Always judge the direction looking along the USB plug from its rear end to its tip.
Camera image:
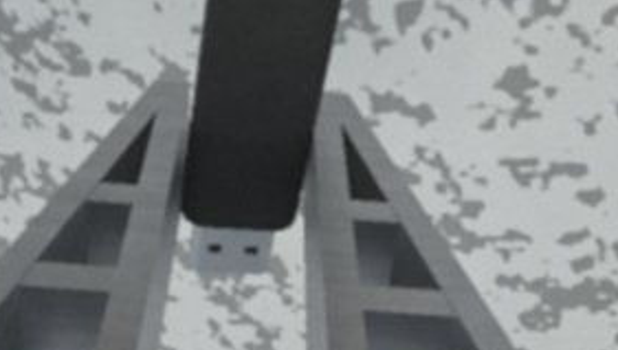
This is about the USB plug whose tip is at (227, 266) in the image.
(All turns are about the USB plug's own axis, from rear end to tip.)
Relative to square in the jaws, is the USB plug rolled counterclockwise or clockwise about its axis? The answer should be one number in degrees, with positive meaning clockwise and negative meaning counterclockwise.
-7
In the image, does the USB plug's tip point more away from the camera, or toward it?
Away
